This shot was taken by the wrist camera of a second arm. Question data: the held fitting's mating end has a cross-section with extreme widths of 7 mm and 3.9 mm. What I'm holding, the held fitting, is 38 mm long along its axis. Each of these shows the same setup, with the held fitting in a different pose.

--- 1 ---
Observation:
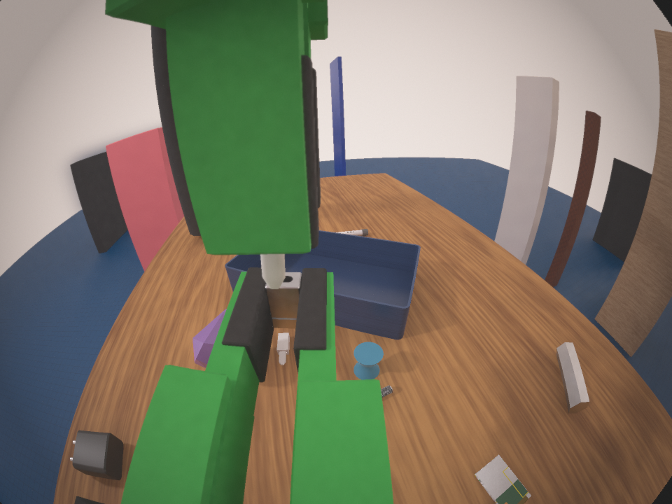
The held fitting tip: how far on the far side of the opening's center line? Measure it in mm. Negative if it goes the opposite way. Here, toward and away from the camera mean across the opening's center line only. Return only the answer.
-18.6

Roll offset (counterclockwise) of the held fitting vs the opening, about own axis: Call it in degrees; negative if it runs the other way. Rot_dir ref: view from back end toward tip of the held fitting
-1

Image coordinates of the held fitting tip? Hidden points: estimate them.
(274, 287)

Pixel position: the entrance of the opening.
(283, 279)

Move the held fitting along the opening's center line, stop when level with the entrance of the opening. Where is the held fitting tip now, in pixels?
(278, 313)

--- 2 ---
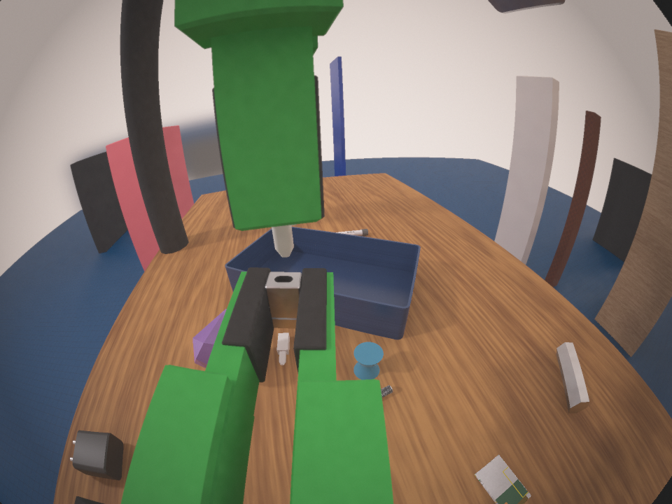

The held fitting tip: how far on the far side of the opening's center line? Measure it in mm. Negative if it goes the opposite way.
2.3

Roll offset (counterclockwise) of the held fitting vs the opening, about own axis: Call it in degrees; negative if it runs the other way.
5

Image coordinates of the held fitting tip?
(285, 255)

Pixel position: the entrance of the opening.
(283, 279)

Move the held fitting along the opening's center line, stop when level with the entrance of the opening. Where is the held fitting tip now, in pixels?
(287, 275)

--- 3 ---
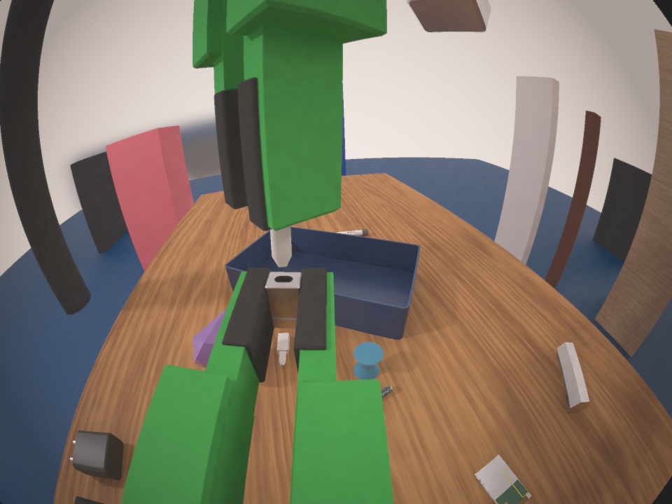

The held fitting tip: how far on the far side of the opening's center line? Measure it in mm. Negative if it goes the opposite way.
-5.5

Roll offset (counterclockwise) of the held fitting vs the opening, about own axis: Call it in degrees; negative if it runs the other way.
16

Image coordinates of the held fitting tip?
(282, 266)

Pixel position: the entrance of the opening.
(283, 279)

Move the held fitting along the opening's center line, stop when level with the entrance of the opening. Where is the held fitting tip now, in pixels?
(285, 287)

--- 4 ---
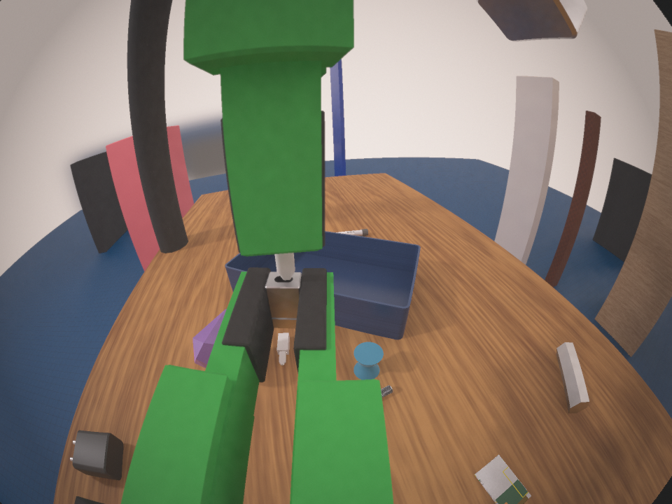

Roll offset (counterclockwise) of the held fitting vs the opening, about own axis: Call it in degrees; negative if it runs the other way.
5

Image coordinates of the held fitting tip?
(286, 278)

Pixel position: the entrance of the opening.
(283, 279)

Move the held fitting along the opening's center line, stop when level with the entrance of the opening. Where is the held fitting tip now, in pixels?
(286, 279)

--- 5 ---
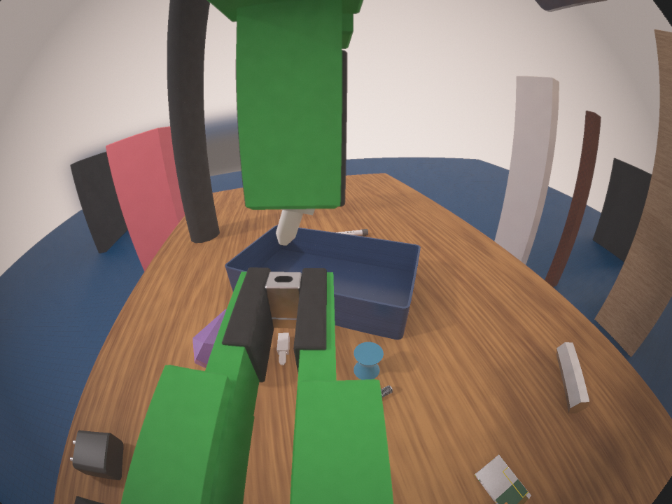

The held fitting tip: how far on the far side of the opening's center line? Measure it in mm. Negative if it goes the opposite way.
-0.9

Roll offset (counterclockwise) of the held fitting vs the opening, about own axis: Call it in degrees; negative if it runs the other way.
15

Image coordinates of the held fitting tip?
(283, 243)

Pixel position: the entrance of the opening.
(283, 279)

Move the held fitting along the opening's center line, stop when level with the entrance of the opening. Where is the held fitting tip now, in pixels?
(286, 280)

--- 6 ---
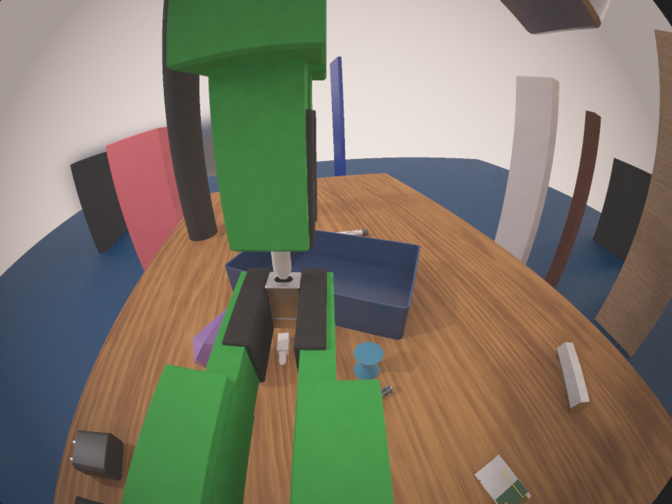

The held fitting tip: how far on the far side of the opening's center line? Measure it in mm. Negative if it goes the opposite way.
0.0

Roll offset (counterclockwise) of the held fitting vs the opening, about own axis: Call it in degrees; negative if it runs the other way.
0

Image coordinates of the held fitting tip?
(283, 277)

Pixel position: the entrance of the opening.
(283, 279)

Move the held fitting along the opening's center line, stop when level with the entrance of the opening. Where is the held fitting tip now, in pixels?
(283, 279)

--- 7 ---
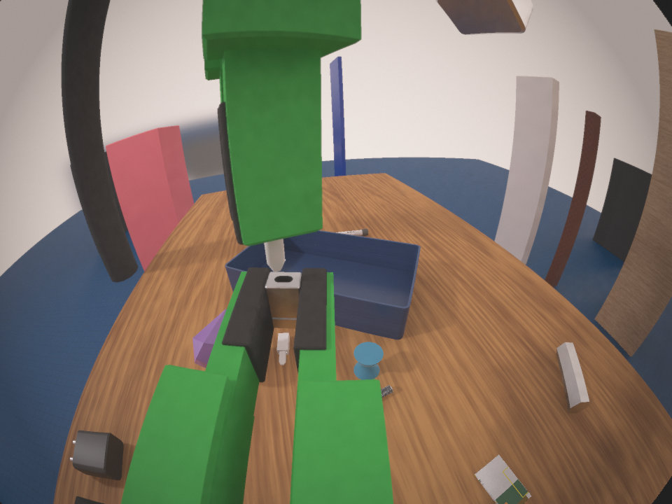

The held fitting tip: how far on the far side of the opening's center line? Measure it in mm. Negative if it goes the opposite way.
0.5

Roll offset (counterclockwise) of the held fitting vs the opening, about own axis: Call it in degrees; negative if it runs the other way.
25

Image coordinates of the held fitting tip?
(277, 270)

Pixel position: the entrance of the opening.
(283, 279)

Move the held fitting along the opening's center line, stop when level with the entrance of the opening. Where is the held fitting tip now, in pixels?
(278, 279)
